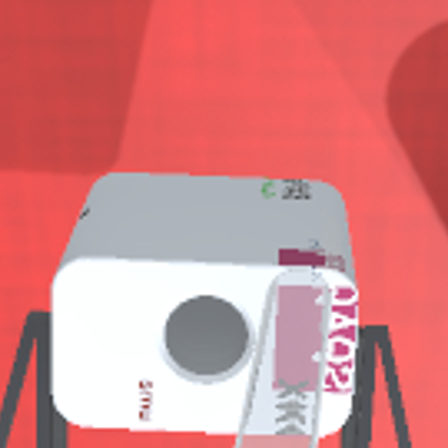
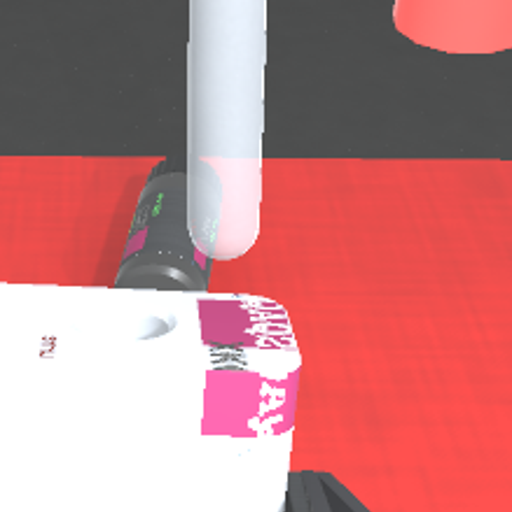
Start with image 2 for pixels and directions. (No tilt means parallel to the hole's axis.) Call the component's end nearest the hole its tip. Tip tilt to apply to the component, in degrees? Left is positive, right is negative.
+4°

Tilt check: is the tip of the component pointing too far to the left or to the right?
right

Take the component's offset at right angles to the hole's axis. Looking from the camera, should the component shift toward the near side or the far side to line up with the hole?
Near side

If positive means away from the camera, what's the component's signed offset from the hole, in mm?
+9.4 mm

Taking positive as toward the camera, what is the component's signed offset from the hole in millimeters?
-9.4 mm

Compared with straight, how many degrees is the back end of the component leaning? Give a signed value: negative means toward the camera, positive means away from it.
-5°

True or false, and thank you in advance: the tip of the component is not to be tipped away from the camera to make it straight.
True

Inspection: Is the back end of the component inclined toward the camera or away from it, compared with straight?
The back end is inclined 5° toward the camera.

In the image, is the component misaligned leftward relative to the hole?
No
